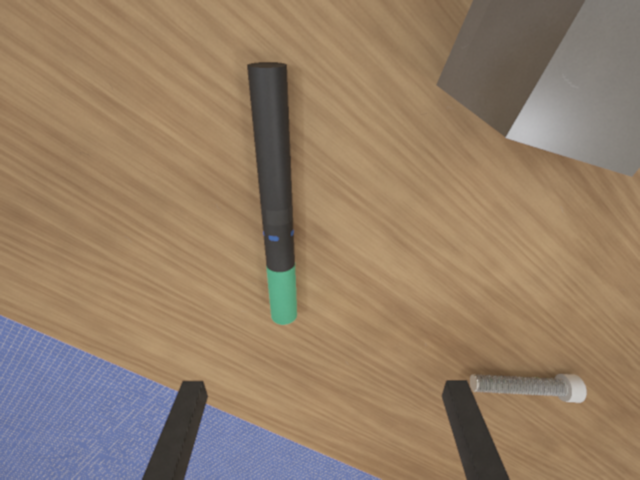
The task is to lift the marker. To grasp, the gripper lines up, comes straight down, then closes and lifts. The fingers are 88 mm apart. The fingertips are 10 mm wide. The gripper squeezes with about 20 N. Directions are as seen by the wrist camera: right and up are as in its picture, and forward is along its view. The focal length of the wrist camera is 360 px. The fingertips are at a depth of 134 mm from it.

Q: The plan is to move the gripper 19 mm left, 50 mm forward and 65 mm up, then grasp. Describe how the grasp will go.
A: It's held firmly, and lifts cleanly.

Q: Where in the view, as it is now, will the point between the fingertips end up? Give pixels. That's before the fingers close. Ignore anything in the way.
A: (285, 219)

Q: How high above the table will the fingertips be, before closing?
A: 9 mm
